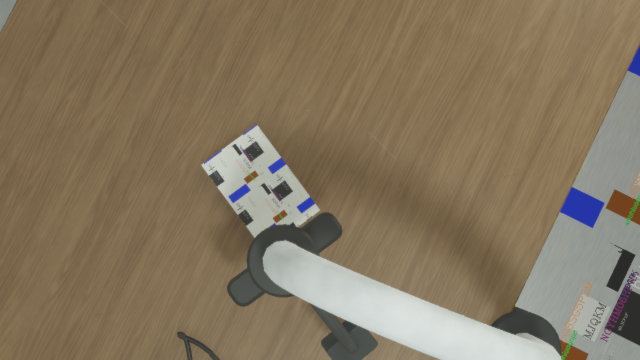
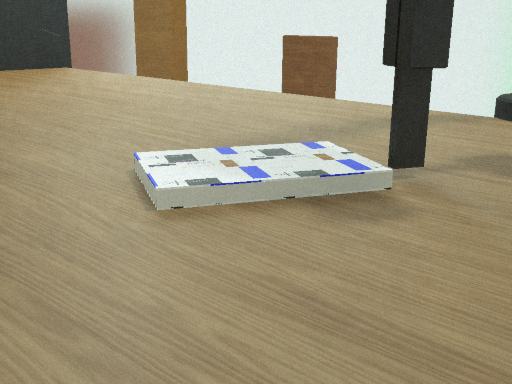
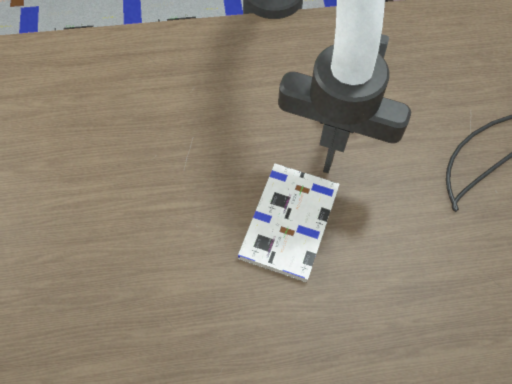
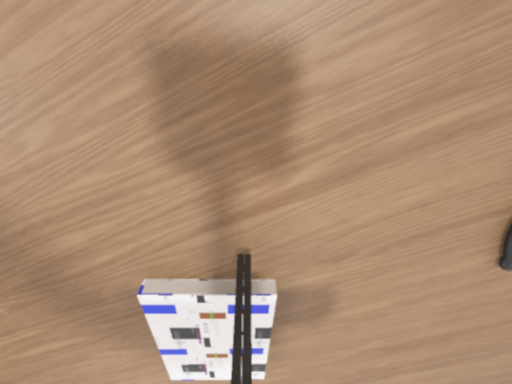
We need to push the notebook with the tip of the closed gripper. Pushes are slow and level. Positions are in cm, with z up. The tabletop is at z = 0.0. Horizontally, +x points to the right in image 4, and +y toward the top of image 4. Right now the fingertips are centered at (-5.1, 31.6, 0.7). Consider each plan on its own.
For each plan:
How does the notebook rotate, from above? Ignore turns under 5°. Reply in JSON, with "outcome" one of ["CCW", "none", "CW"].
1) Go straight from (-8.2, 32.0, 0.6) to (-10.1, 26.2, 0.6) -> {"outcome": "CCW"}
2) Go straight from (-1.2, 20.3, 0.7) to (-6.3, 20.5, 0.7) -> {"outcome": "CW"}
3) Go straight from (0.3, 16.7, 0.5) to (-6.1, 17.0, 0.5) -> {"outcome": "CW"}
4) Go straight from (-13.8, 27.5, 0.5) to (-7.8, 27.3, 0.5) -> {"outcome": "CW"}
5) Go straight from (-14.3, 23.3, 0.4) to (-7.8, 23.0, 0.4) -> {"outcome": "none"}
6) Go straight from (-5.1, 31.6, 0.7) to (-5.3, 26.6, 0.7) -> {"outcome": "CW"}
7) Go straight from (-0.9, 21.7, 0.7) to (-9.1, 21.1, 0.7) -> {"outcome": "CW"}
